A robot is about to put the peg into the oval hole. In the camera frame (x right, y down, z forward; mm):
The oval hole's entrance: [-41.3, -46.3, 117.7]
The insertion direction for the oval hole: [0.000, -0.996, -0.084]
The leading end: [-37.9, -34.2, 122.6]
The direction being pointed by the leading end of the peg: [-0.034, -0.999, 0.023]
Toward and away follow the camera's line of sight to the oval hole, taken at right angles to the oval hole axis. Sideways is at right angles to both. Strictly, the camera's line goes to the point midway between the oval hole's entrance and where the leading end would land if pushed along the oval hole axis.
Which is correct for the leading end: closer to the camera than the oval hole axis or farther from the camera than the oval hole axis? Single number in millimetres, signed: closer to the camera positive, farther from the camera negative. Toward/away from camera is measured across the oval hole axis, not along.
-2.7

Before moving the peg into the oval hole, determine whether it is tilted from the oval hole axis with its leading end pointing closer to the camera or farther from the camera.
Farther

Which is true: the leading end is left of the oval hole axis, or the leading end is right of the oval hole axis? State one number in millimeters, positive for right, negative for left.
4.4
